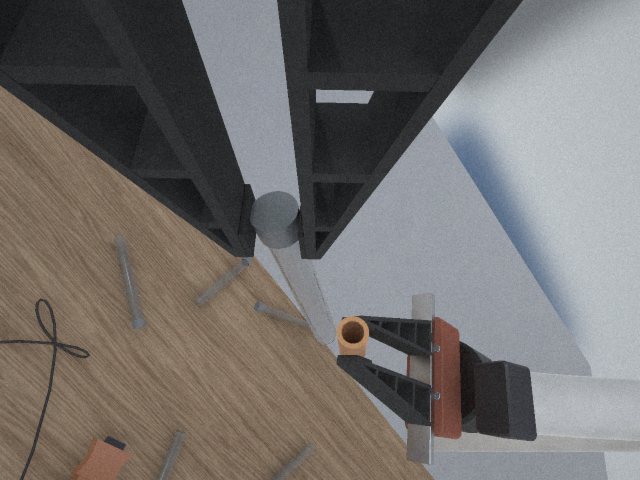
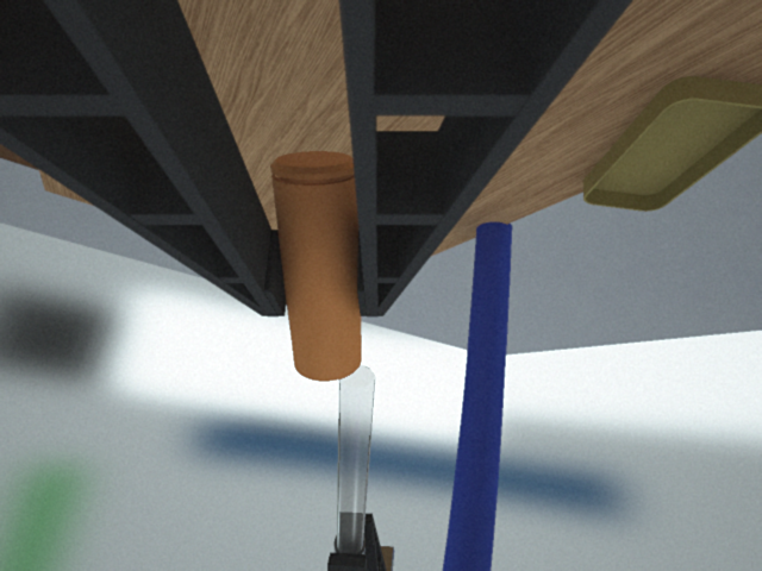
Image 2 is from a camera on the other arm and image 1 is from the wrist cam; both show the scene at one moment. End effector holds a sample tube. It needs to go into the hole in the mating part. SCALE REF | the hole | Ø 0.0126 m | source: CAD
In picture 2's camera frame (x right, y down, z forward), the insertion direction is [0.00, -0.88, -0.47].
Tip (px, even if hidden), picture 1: x=325, y=334
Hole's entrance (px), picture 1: x=352, y=332
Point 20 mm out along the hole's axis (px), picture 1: x=352, y=322
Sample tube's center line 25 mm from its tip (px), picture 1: x=318, y=317
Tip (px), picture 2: x=357, y=375
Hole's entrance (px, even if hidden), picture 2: x=328, y=359
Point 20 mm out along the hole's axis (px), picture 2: x=332, y=415
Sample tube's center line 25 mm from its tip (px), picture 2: x=355, y=429
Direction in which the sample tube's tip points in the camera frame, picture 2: [0.06, -0.84, -0.54]
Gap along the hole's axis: 16 mm
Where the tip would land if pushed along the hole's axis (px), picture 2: x=356, y=331
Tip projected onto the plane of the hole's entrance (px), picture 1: x=327, y=341
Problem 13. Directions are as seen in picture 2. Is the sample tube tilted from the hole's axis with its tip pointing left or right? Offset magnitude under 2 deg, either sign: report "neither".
Right
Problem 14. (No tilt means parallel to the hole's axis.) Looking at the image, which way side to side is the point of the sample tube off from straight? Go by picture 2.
Right
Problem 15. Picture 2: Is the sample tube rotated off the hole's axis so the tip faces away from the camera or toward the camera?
Toward
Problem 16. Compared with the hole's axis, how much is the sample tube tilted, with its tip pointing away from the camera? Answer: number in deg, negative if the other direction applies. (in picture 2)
-5
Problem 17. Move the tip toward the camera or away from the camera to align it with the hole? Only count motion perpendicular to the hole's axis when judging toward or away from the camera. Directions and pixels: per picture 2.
Toward
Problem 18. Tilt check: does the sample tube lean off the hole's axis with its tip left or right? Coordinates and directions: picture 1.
Right
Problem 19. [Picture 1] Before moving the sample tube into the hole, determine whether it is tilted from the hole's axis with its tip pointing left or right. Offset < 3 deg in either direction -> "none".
Right
